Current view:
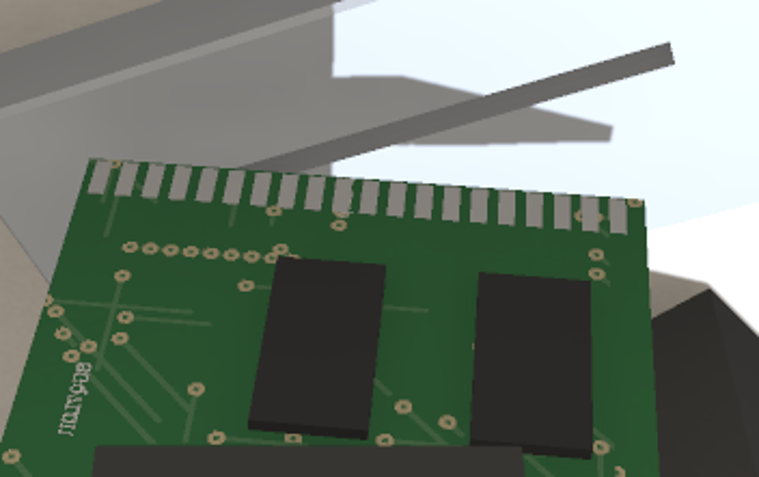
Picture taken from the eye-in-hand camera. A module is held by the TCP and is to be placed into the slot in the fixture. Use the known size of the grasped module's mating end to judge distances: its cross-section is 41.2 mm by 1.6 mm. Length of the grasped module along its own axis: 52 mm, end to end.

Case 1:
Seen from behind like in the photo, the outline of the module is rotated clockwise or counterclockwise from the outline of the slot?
clockwise

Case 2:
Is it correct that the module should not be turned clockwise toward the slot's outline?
Yes

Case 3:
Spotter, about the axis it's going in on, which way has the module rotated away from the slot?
Clockwise

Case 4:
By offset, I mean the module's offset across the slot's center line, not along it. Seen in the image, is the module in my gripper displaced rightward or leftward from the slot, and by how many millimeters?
Leftward, 3 mm

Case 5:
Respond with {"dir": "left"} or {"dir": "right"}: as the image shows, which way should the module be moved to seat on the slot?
{"dir": "right"}

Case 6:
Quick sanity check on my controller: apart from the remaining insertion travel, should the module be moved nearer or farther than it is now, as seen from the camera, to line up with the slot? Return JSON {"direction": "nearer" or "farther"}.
{"direction": "nearer"}

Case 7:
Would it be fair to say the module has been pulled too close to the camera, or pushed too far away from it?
pushed

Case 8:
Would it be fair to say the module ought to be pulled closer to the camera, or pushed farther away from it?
pulled

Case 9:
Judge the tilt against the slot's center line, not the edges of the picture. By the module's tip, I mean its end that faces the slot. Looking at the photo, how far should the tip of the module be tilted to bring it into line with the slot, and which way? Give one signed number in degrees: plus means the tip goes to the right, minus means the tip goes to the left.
-7°

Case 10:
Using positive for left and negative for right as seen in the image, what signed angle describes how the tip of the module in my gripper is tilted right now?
-7°
